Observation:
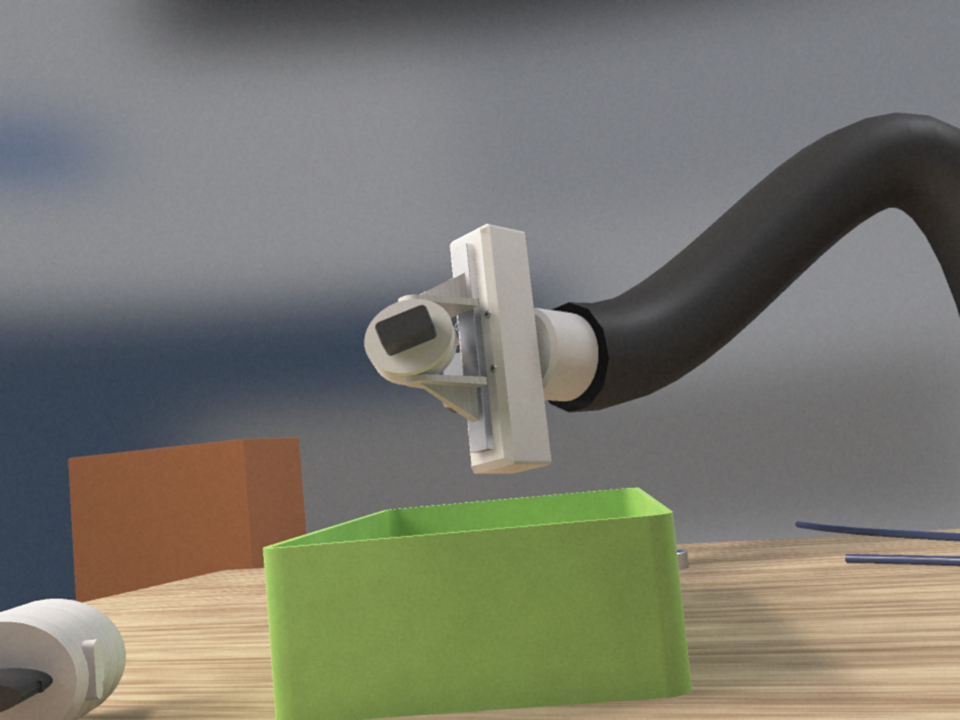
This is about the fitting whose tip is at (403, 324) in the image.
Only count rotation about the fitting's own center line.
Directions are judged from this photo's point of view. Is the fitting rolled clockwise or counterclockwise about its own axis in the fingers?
counterclockwise
